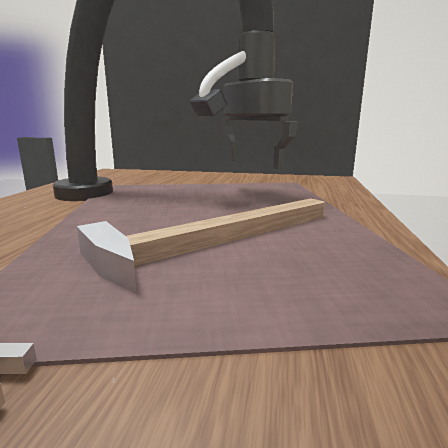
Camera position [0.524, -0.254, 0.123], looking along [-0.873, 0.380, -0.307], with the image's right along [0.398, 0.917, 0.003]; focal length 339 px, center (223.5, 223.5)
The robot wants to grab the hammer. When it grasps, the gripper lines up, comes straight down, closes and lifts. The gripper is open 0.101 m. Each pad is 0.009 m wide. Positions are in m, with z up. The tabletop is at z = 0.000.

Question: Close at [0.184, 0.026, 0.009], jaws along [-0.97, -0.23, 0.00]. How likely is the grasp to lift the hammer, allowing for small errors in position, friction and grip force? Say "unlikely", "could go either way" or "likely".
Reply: unlikely
